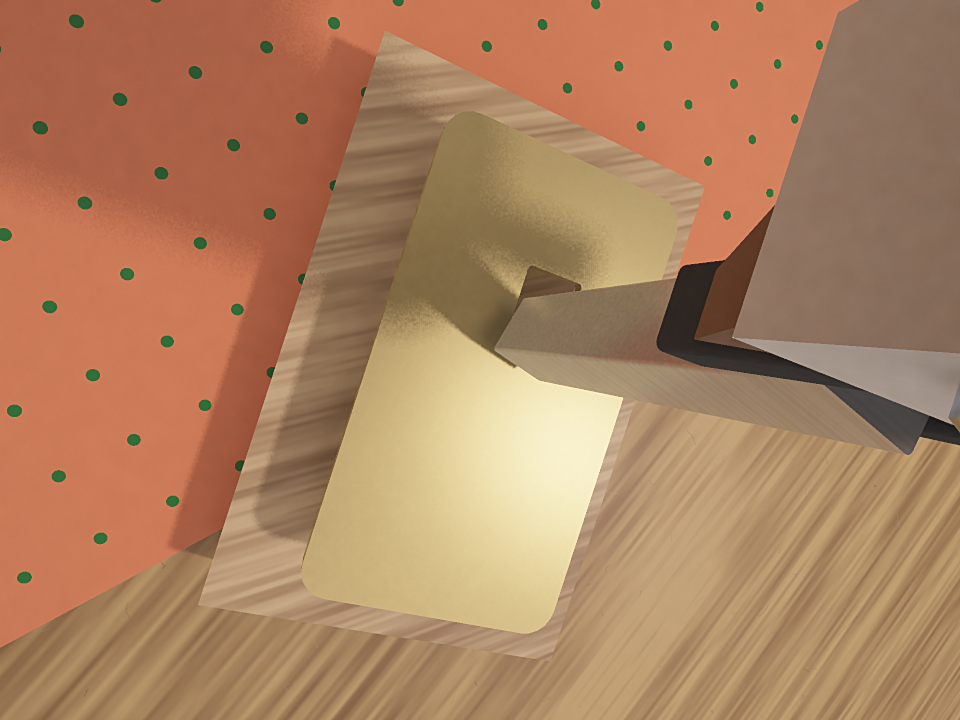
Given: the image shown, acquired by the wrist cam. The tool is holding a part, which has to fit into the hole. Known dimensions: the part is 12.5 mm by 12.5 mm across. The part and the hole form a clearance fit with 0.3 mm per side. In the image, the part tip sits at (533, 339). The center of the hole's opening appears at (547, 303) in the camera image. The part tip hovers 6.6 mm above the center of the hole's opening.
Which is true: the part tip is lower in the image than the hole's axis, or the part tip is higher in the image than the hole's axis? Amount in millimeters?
8 mm lower
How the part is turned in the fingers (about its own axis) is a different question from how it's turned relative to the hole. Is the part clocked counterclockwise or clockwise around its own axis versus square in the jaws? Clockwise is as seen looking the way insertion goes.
clockwise
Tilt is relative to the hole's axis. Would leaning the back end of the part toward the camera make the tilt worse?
No
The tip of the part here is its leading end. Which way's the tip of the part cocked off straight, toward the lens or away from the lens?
Toward
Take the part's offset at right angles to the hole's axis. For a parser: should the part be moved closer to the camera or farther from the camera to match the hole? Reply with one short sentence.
It should be moved farther from the camera.
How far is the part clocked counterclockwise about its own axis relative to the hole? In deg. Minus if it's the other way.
-15
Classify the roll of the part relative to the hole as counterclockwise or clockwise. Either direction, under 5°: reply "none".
clockwise
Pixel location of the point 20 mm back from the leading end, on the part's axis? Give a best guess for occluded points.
(583, 341)
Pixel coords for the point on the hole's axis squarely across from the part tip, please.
(559, 303)
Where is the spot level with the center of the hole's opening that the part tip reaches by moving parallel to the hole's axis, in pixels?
(521, 338)
